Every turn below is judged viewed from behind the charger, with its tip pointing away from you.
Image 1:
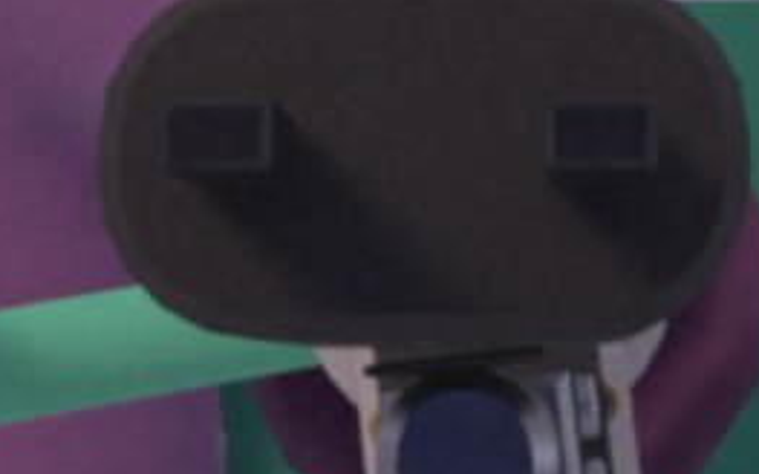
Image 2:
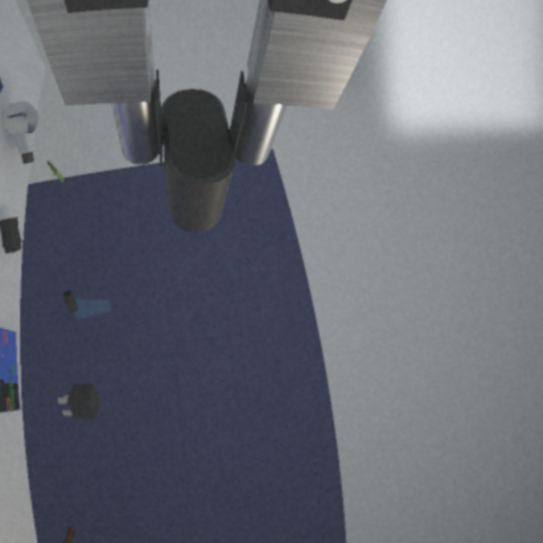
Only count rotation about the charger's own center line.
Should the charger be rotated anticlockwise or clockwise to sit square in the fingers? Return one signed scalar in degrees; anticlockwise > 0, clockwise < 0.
-7
